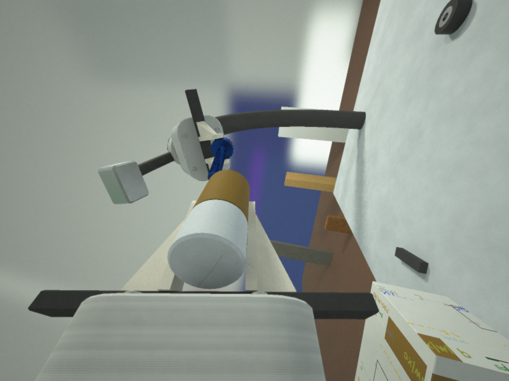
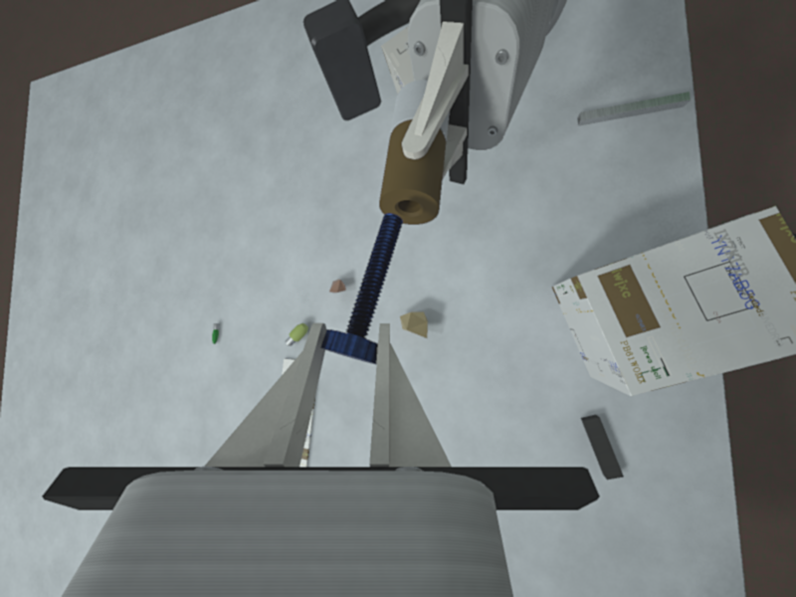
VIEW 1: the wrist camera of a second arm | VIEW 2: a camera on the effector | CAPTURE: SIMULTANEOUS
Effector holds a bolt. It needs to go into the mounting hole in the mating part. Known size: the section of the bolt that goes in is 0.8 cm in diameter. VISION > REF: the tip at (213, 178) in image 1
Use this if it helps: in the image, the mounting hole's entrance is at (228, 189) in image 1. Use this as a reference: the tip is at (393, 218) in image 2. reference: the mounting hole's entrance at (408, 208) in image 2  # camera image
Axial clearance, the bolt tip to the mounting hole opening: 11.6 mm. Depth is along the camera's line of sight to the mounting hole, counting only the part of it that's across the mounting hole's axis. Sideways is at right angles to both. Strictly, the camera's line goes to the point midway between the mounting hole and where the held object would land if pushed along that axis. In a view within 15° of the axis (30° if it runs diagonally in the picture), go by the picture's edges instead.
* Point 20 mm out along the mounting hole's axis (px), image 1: (232, 177)
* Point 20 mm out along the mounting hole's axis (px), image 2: (403, 252)
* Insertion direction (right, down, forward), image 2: [0.12, -0.96, 0.26]
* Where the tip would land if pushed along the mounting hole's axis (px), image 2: (397, 192)
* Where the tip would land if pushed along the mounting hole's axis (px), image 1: (209, 185)

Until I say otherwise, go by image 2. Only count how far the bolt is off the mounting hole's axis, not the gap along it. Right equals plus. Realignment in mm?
5 mm

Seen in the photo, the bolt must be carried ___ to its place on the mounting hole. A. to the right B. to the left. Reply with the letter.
A

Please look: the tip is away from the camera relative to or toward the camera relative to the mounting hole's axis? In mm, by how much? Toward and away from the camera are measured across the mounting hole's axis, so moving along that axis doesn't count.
10 mm toward

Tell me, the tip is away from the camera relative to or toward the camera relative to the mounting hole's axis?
Toward
